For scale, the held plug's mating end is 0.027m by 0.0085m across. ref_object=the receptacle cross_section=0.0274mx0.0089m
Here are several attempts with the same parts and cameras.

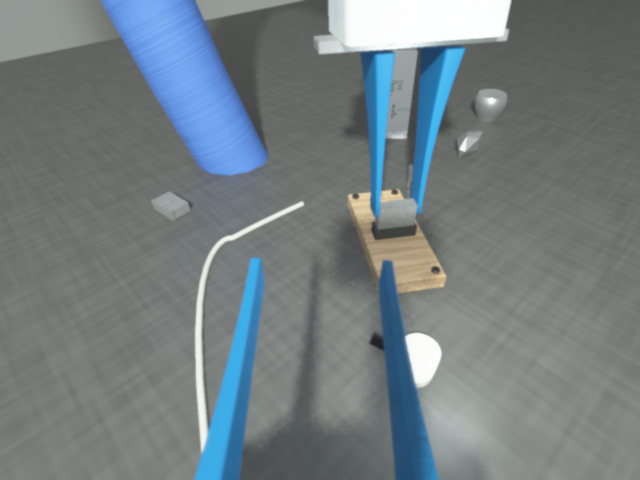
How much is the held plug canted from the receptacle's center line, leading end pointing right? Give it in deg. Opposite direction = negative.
0

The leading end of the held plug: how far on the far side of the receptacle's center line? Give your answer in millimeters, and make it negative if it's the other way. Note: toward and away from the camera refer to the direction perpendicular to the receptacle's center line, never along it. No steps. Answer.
0.0

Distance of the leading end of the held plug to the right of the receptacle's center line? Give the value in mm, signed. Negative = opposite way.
0.0
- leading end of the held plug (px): (394, 224)
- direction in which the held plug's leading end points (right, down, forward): [0.02, 0.75, 0.66]

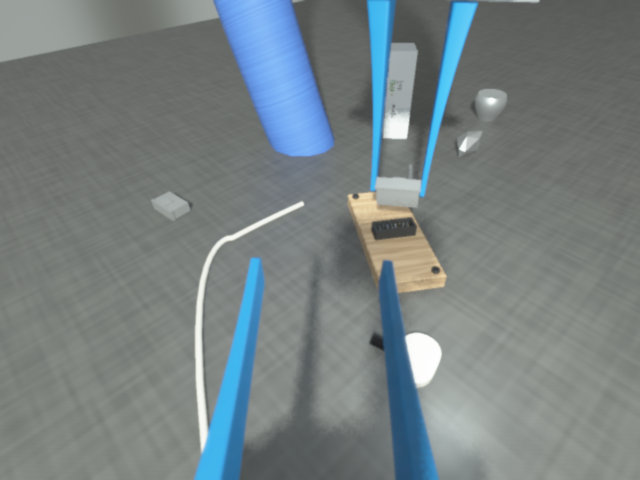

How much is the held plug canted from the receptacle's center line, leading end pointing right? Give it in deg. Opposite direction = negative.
3

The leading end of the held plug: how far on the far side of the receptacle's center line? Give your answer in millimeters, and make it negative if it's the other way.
-5.0
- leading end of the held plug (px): (397, 201)
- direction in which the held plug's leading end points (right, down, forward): [0.14, 0.55, 0.82]

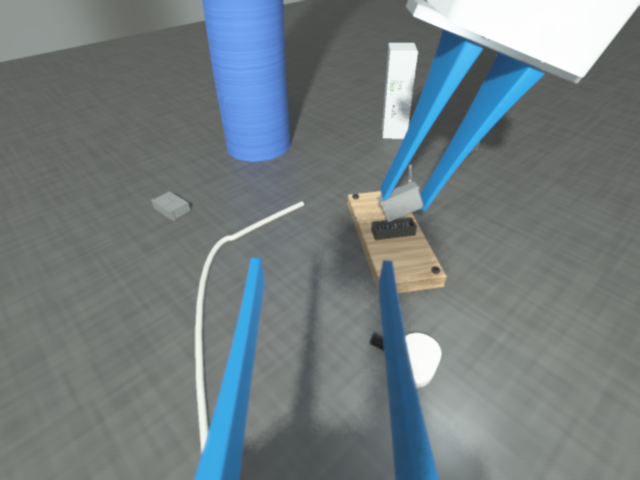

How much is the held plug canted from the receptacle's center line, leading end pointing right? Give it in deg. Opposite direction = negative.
22

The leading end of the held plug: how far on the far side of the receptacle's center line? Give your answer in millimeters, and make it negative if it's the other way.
6.1

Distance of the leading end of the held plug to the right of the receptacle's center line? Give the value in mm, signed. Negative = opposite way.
5.8
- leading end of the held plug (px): (404, 212)
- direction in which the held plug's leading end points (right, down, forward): [0.38, 0.75, 0.53]

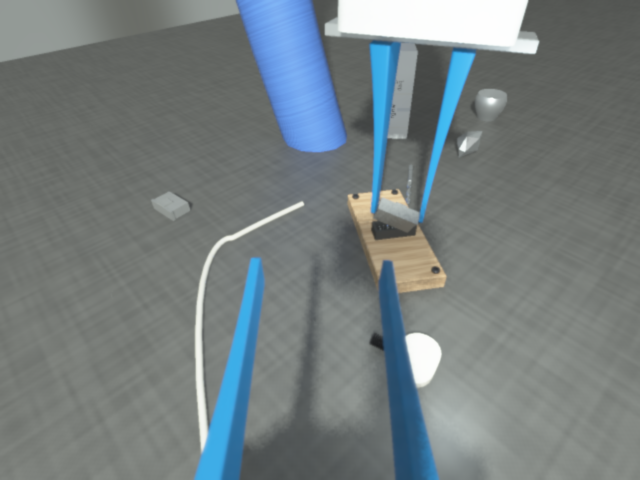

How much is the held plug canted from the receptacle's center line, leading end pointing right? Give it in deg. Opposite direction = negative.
-15

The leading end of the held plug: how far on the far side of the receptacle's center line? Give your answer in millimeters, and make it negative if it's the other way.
-3.6

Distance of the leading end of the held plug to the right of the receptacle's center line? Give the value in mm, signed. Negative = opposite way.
-2.2
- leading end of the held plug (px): (391, 220)
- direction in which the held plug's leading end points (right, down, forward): [-0.14, 0.31, 0.94]
